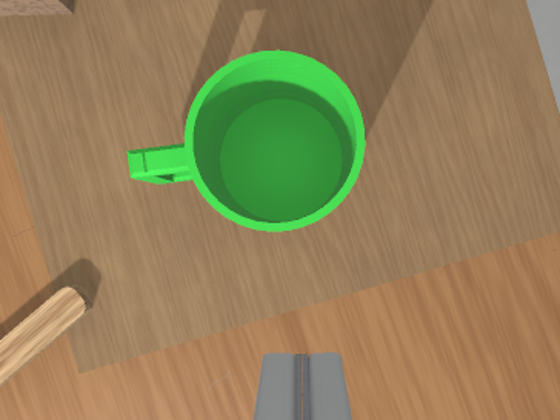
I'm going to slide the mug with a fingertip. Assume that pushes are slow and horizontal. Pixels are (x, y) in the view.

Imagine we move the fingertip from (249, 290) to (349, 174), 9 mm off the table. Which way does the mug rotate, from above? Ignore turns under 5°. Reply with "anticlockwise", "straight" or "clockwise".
anticlockwise
